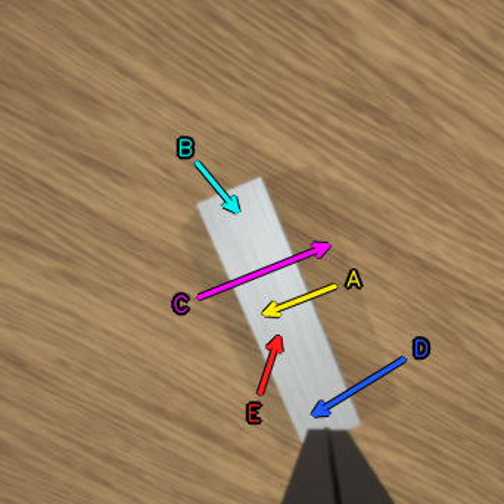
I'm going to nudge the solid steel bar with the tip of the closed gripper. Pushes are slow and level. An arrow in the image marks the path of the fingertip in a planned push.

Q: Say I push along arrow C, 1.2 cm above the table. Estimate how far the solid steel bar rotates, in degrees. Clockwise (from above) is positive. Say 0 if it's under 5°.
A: 44
